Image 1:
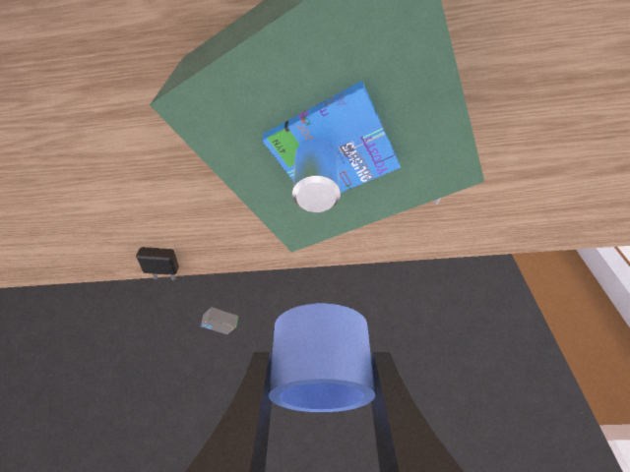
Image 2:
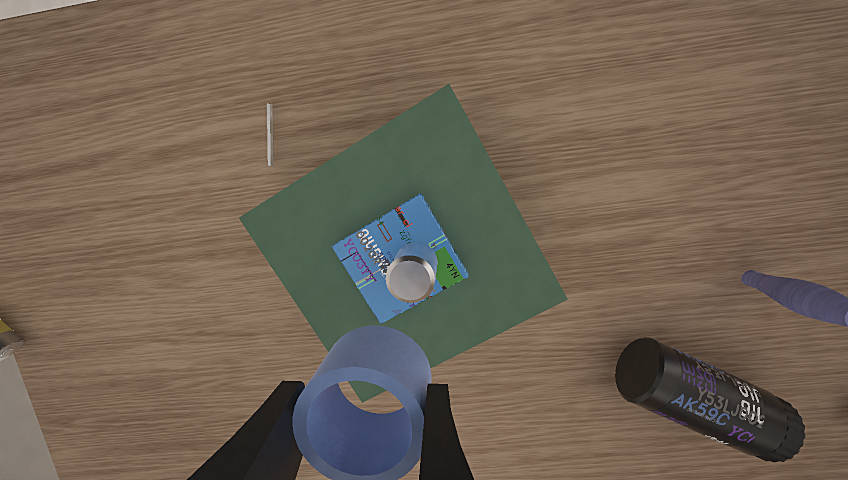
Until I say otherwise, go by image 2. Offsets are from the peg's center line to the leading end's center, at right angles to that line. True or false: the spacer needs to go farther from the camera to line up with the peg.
False
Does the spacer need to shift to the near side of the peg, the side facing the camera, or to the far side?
near
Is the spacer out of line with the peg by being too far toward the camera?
No
